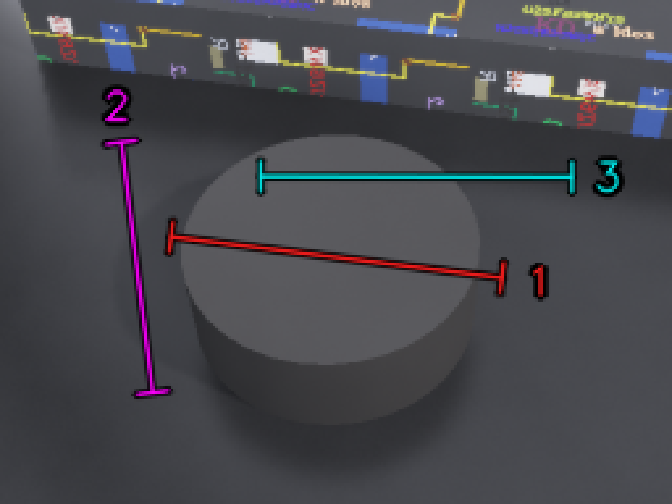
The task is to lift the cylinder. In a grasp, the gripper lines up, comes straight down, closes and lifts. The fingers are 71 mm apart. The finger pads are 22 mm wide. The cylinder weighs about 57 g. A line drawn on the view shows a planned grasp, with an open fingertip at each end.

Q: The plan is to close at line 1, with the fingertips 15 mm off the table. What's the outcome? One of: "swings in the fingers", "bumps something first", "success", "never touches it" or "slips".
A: success
